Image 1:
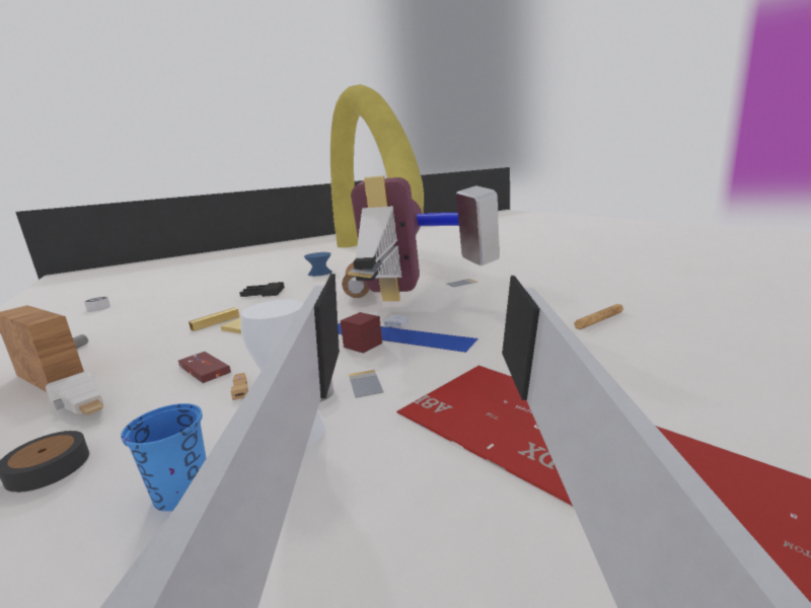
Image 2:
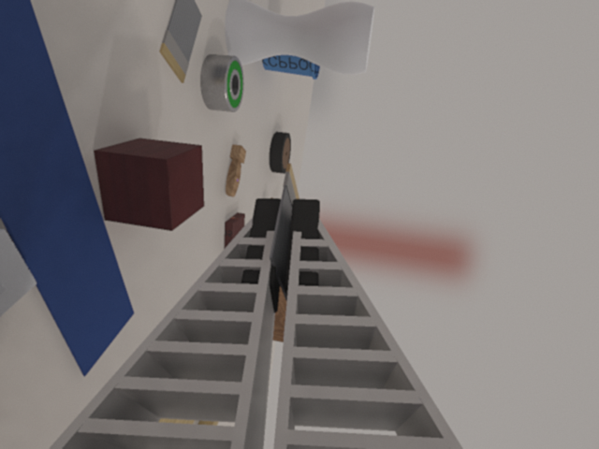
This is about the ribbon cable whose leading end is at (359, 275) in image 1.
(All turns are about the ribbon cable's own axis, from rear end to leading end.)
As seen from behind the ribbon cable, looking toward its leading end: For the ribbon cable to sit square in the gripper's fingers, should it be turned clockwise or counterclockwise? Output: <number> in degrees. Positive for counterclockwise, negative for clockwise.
-9
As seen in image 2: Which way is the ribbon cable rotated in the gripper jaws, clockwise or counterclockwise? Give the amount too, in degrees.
counterclockwise, 9°
